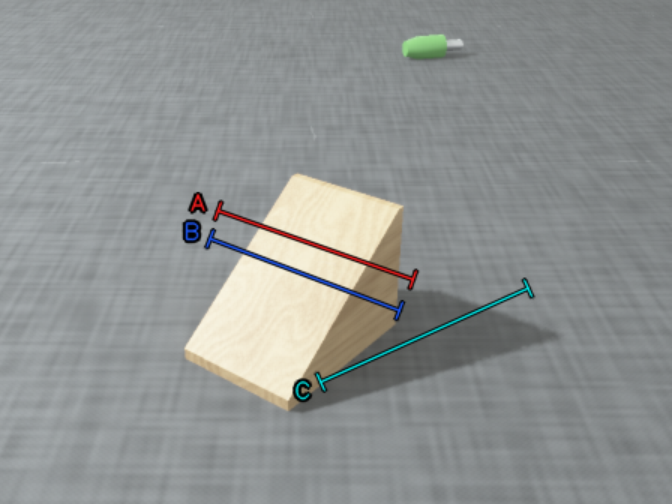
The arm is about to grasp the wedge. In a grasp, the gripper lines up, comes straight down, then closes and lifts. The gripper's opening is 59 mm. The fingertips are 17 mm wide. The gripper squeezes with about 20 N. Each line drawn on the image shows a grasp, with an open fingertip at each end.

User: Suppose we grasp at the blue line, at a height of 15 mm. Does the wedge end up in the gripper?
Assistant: Yes
